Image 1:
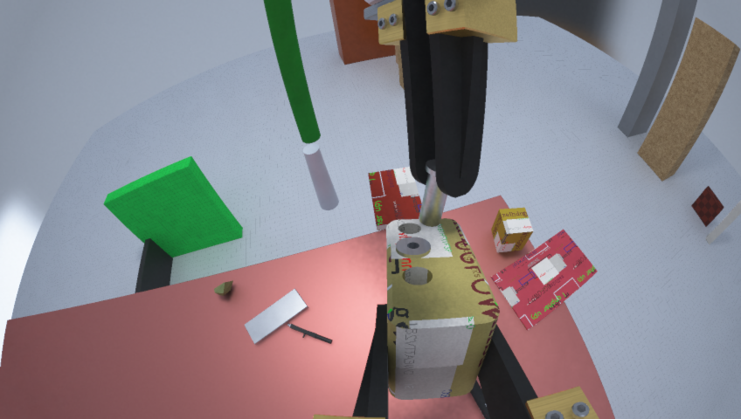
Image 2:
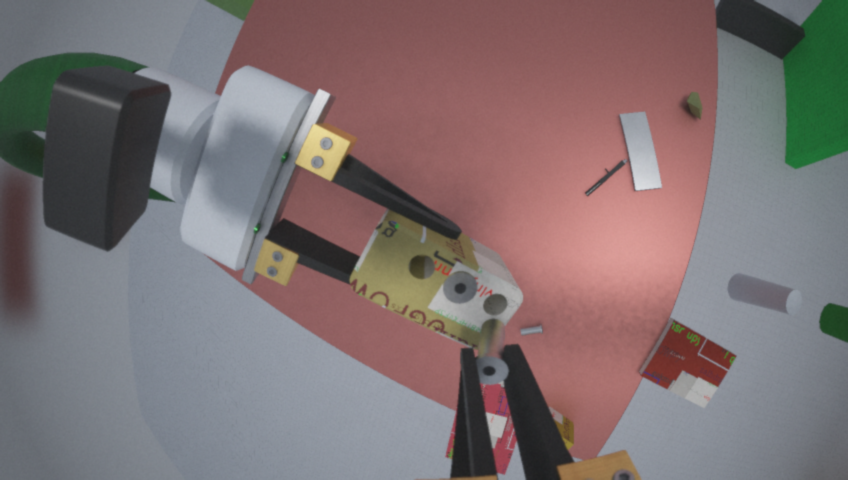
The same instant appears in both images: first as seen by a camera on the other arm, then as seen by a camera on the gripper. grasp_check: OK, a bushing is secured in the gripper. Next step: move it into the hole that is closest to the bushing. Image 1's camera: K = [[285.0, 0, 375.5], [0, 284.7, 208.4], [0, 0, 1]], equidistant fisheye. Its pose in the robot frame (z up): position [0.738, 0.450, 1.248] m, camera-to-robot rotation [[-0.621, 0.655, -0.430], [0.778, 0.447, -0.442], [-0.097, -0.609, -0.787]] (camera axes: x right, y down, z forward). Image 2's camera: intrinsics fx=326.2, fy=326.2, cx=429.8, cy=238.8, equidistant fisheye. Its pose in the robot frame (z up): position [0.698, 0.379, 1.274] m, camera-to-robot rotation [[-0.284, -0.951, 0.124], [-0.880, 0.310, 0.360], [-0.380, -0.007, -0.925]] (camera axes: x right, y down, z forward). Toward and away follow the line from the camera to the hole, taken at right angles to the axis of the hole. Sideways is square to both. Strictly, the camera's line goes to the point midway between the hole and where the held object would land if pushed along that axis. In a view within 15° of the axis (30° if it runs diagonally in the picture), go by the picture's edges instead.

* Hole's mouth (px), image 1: (409, 228)
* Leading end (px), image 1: (429, 220)
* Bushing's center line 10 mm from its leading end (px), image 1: (433, 201)
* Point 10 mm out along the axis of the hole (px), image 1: (410, 207)
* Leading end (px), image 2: (493, 328)
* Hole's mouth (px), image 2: (495, 304)
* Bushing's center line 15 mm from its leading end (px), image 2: (491, 350)
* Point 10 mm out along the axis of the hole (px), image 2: (500, 317)
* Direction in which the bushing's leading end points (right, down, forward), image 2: [0.22, -0.31, 0.92]
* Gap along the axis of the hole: 1.3 mm
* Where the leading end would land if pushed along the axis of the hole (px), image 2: (492, 327)
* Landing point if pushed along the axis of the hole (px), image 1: (429, 222)

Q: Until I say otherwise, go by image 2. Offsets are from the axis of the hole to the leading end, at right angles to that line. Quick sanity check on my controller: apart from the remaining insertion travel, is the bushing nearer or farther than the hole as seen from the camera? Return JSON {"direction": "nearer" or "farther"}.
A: {"direction": "farther"}

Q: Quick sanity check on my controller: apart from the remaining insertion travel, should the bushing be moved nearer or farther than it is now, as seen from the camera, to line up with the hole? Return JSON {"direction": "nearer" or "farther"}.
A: {"direction": "nearer"}

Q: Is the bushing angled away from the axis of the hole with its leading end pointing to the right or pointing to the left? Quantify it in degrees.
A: 13° right

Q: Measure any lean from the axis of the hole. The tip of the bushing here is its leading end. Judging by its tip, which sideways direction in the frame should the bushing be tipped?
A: Left

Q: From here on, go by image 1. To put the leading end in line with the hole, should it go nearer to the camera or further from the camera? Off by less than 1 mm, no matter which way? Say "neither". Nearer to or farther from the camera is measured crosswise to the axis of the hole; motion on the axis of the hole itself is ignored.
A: Nearer
